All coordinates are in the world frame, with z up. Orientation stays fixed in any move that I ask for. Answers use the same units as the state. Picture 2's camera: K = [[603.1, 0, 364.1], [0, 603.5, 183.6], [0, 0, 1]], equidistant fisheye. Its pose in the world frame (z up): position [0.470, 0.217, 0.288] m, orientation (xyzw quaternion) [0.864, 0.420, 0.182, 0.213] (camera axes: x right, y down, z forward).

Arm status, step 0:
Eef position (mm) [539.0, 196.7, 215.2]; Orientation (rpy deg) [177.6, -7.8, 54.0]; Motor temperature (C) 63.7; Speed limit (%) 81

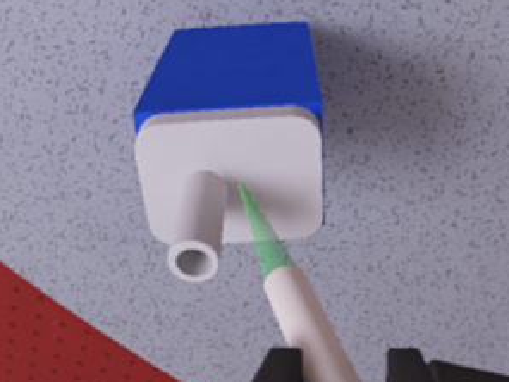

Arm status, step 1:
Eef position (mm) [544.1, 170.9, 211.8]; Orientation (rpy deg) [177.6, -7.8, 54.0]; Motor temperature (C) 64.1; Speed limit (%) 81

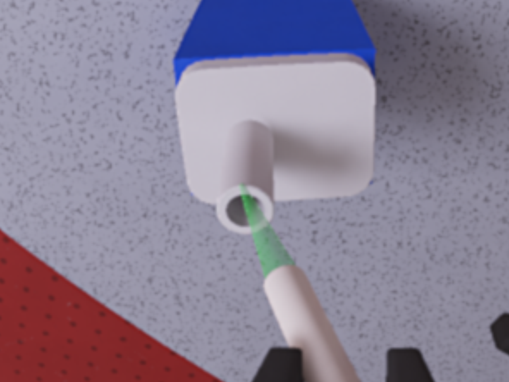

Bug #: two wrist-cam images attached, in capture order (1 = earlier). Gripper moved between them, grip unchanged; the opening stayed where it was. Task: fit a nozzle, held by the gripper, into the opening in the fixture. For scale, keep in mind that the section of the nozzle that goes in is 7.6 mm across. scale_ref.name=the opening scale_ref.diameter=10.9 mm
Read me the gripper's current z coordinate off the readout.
211.8 mm
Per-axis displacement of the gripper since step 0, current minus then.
[5.1, -25.8, -3.4]
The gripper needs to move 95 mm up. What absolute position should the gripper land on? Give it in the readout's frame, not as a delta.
[544.1, 170.9, 306.8]
